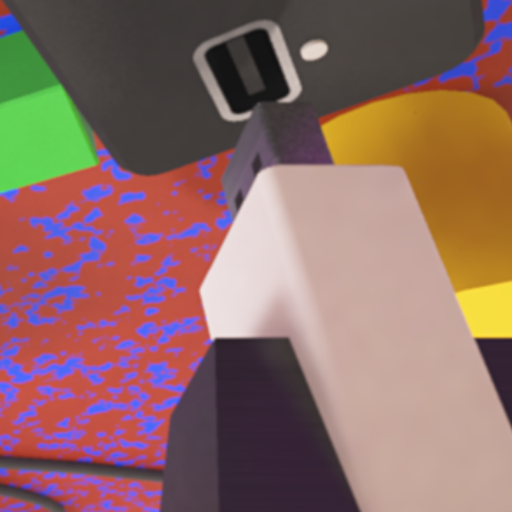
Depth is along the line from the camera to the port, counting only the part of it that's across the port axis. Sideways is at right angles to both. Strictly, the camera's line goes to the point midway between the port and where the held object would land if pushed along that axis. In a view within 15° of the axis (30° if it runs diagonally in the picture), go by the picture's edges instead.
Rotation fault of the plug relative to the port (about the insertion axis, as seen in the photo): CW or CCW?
CW
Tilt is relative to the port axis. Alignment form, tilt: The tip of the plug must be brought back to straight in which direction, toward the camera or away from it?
The tip must be brought back 5° toward the camera.
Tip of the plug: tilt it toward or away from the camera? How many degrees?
Toward, 5°
